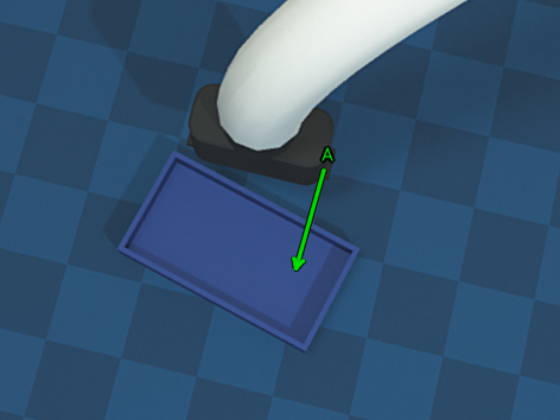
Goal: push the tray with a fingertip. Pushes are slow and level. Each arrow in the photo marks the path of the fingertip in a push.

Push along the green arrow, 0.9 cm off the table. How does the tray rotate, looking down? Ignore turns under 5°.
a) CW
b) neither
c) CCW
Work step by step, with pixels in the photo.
The push goes from (323, 170) to (296, 268).
In the photo, it goes mostly down.
The center of mass is at (238, 252).
The push's line passes right of the center of mass.
Pushing down, right of the center of mass, turns it clockwise.
Answer: a
